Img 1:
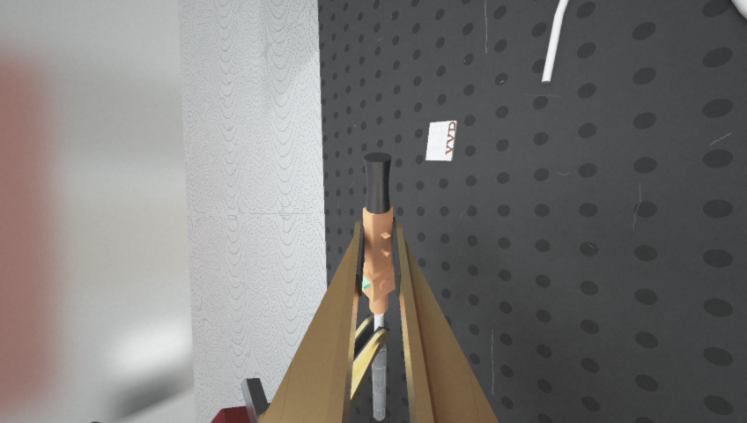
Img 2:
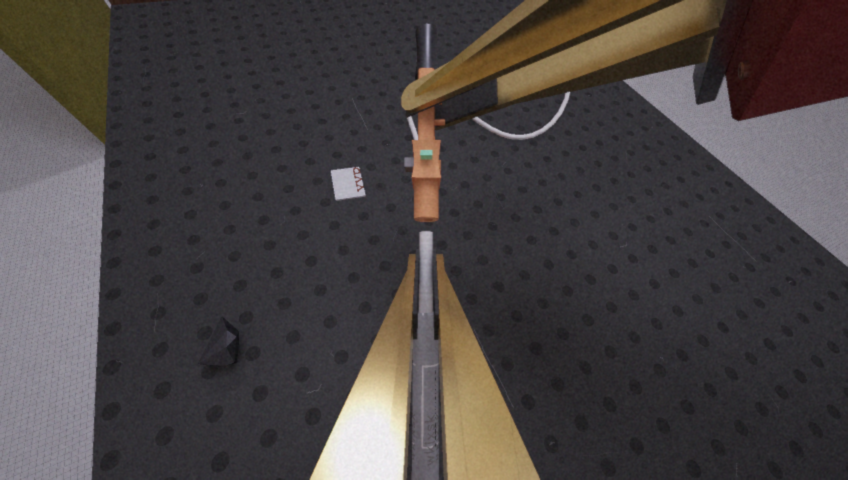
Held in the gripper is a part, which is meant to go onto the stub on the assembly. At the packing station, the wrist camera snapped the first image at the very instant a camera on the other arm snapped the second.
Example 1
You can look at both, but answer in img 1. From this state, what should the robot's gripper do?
It's lined up and straight, so push it straight on.
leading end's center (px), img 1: [378, 306]
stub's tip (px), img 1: [378, 312]
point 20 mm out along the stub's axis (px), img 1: [378, 289]
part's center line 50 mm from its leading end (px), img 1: [378, 236]
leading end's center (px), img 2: [426, 219]
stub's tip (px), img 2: [426, 232]
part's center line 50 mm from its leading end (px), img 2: [426, 110]
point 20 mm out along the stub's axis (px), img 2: [426, 186]
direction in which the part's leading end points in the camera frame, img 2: [0.00, 0.99, -0.14]
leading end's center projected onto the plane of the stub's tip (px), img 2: [426, 232]
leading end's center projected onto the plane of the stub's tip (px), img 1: [378, 312]
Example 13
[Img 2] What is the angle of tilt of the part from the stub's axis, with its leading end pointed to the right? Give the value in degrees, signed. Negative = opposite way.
0
